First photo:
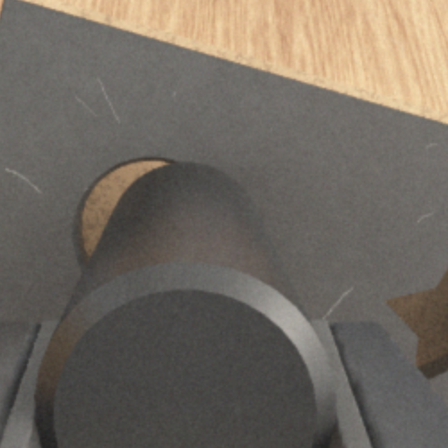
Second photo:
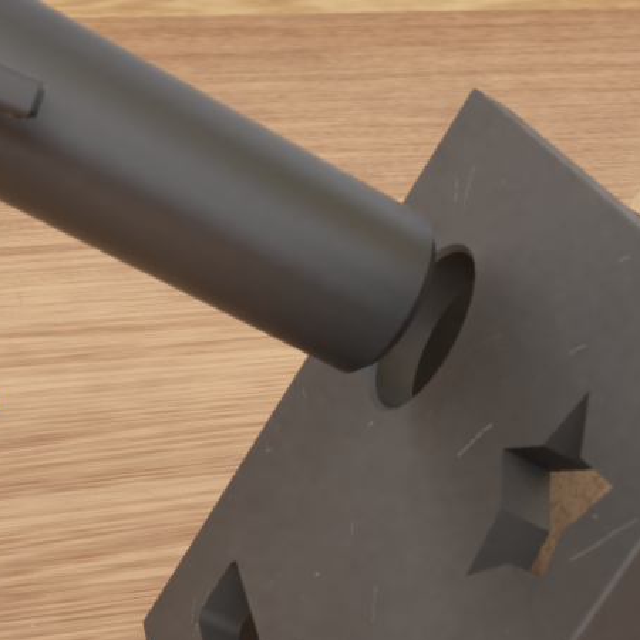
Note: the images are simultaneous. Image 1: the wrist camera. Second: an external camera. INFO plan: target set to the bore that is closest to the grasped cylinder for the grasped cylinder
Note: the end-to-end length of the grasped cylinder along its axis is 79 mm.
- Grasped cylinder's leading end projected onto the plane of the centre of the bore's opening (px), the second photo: [439, 323]
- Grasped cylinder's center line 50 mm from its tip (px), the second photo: [65, 125]
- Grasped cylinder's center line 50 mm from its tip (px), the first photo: [185, 319]
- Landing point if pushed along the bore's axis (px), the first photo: [185, 228]
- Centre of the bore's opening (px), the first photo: [151, 236]
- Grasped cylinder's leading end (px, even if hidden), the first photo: [185, 237]
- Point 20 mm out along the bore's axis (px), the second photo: [302, 264]
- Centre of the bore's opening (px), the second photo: [419, 326]
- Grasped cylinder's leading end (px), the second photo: [391, 298]
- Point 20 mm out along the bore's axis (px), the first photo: [147, 260]
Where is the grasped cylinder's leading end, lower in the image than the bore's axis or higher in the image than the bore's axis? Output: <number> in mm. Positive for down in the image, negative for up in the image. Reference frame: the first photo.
-1.3
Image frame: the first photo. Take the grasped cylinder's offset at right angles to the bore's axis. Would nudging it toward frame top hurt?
Yes
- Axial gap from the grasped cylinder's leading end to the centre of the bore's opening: 8.1 mm
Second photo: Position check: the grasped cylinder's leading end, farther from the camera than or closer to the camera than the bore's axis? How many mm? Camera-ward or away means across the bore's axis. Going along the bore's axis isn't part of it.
Closer, 5.5 mm
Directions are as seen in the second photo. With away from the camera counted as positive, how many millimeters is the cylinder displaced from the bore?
-5.5 mm
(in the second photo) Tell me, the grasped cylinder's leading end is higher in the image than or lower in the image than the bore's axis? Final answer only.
Higher
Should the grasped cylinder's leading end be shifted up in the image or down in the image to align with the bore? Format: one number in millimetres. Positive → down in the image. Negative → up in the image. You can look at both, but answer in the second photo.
1.7
